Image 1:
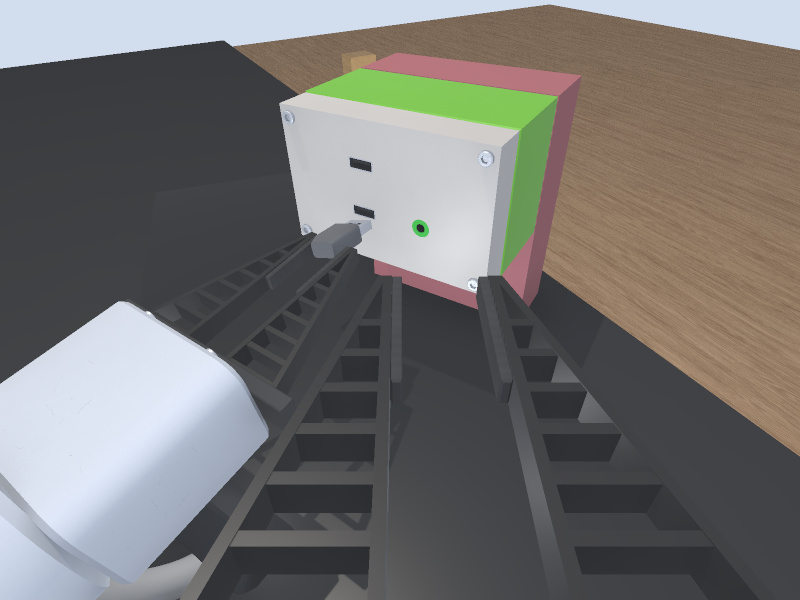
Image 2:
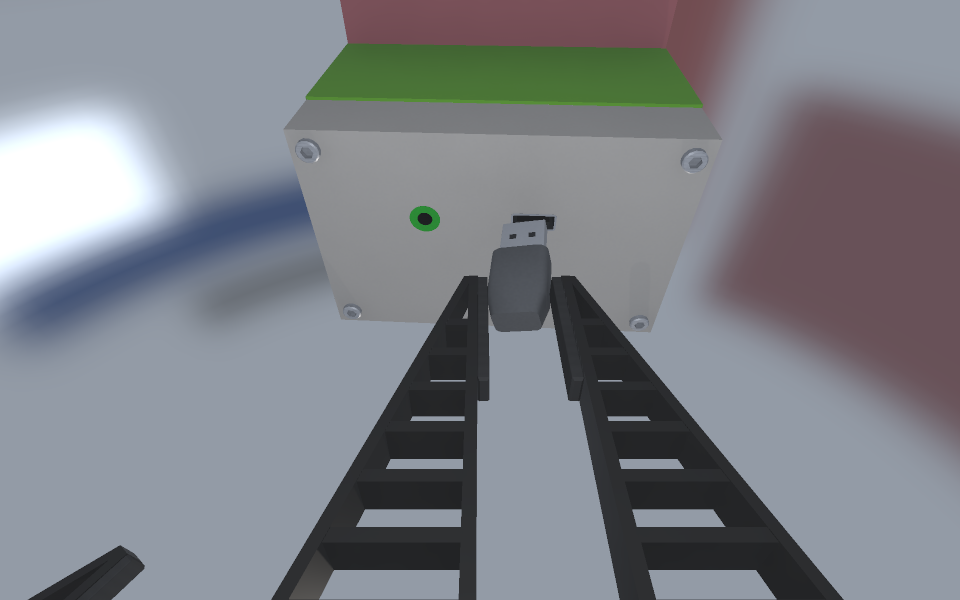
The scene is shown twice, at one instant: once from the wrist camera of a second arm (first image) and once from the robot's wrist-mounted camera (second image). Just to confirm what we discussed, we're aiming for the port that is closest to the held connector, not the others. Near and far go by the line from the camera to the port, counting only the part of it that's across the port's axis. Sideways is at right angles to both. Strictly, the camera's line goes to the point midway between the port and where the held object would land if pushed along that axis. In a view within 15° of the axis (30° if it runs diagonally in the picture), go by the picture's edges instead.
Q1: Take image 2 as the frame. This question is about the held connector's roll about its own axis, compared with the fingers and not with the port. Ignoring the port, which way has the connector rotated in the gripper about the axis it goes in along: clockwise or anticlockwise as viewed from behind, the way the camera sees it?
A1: anticlockwise
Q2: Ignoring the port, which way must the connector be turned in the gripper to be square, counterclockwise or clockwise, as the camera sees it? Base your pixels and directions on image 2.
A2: It must be turned clockwise in the gripper.
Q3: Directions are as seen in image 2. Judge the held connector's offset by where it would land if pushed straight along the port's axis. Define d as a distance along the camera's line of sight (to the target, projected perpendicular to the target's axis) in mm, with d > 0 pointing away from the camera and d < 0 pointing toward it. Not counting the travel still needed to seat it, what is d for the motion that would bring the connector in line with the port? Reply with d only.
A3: 3.1
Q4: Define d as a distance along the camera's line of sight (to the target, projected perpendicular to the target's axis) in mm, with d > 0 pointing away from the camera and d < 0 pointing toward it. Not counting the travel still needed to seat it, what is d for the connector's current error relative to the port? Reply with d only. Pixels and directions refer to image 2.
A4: -3.1
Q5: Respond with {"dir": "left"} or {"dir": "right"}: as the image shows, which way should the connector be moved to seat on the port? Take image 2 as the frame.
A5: {"dir": "right"}
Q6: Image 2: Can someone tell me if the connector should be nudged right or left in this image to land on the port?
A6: It should be nudged right.
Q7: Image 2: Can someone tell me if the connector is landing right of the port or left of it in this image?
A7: It's landing left of it.
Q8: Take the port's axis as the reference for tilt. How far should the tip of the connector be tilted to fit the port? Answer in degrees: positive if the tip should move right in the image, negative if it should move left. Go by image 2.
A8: -4°
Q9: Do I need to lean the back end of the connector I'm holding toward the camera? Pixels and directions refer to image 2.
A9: Yes.
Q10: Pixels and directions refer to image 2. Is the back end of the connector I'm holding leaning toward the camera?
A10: No.
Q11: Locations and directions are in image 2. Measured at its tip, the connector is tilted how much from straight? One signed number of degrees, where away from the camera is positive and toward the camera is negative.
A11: -7°
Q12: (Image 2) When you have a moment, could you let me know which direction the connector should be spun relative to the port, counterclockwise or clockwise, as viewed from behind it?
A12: Clockwise
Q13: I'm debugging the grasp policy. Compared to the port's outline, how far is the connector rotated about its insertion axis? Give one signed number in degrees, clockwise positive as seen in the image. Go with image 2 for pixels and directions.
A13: -14°
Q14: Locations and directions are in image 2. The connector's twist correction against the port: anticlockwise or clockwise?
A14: The twist correction is clockwise.
